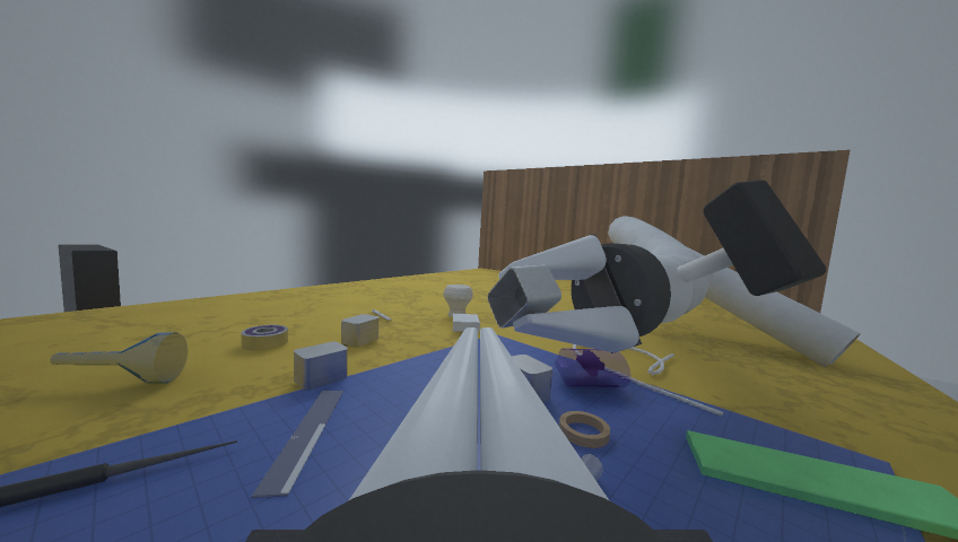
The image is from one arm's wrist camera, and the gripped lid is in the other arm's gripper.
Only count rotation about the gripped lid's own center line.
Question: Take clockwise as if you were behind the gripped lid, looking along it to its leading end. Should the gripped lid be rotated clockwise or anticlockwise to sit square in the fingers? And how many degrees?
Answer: 8 degrees anticlockwise
